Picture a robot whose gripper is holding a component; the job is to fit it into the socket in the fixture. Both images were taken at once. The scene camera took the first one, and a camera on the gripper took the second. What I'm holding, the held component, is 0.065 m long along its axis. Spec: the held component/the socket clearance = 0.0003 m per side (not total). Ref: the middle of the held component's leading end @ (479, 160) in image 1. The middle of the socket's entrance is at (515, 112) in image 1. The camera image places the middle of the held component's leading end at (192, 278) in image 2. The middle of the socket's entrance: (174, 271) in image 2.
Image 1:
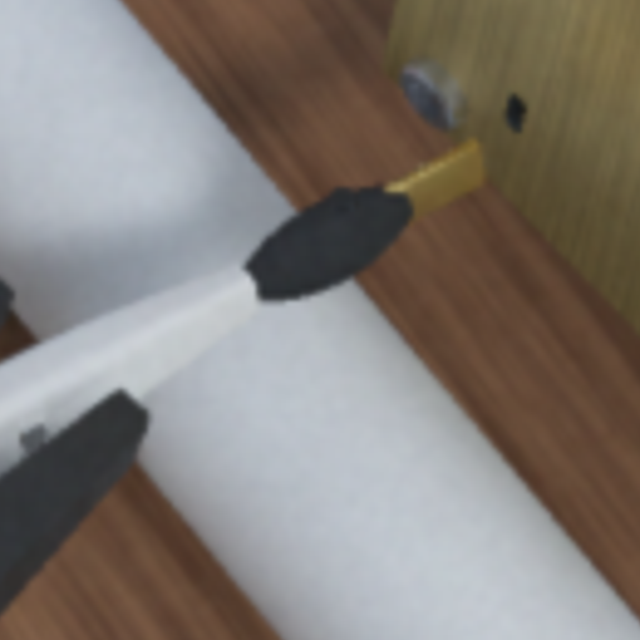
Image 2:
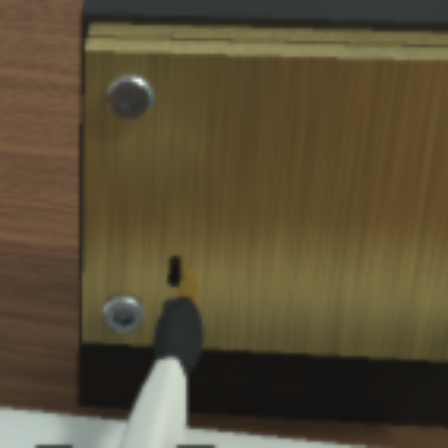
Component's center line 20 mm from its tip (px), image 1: (235, 294)
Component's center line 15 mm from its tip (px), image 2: (175, 349)
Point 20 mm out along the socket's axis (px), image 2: (178, 367)
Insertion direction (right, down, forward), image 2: [0.09, -0.37, 0.92]
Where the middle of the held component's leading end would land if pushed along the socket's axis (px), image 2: (190, 255)
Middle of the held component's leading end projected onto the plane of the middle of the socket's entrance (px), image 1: (538, 115)
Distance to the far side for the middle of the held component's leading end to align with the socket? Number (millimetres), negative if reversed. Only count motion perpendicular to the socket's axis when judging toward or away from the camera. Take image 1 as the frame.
+3.0
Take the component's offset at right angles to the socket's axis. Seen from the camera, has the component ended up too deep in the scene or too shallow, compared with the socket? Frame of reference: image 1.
Too shallow
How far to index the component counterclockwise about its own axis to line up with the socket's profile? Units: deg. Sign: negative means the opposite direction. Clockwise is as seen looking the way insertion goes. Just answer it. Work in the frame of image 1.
-24
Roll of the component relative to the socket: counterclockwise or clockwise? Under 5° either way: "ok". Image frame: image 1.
Counterclockwise
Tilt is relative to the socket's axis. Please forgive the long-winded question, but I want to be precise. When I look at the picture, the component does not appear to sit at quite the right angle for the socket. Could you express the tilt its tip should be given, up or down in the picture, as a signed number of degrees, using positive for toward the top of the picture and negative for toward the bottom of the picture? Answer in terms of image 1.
+8°
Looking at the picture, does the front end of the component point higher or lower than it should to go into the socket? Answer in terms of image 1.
lower
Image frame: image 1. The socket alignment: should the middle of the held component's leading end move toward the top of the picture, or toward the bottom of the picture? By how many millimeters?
1.1 mm up
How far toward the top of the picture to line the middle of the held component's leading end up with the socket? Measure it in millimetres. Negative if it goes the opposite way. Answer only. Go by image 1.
+1.1
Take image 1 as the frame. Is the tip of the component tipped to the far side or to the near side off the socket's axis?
Near side
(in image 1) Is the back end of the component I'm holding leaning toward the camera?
No.
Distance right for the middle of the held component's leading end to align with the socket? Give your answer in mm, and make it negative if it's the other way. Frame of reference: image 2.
-2.1
